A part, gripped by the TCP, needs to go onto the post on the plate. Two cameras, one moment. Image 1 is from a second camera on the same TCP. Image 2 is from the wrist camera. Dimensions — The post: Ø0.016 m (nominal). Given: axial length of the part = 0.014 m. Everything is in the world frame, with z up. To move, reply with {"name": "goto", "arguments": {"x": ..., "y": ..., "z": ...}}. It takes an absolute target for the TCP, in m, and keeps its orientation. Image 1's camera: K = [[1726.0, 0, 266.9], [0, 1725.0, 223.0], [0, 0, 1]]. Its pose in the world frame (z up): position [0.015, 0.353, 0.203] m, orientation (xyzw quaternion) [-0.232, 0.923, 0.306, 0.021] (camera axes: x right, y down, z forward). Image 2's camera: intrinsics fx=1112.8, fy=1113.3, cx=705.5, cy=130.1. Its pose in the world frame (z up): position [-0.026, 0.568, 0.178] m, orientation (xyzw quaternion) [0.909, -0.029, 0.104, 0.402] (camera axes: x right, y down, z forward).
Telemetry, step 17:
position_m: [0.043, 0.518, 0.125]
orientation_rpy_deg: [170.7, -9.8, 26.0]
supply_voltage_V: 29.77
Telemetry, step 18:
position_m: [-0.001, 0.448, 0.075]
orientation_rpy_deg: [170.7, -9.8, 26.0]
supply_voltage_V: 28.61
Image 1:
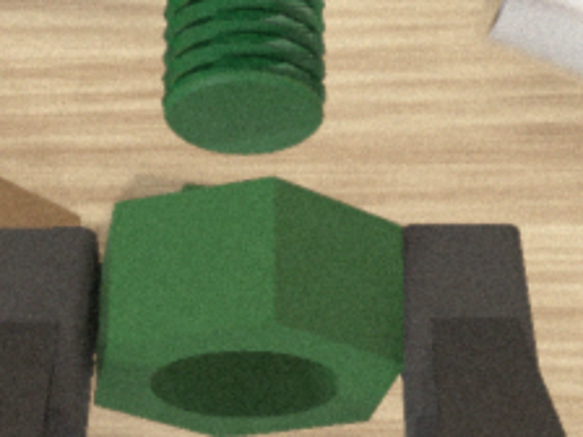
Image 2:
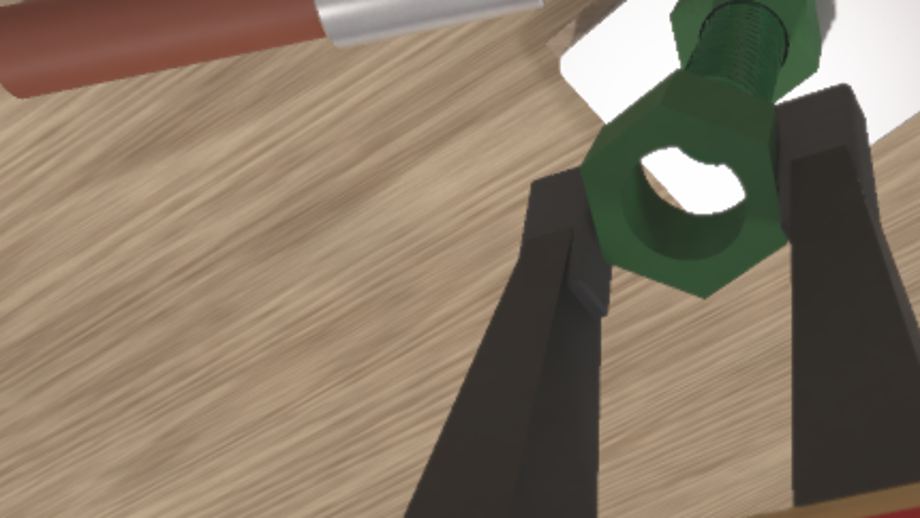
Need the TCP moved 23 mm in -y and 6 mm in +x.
{"name": "goto", "arguments": {"x": 0.005, "y": 0.425, "z": 0.075}}

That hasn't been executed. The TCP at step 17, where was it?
[0.043, 0.518, 0.125]

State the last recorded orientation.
[170.7, -9.8, 26.0]

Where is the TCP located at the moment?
[-0.001, 0.448, 0.075]
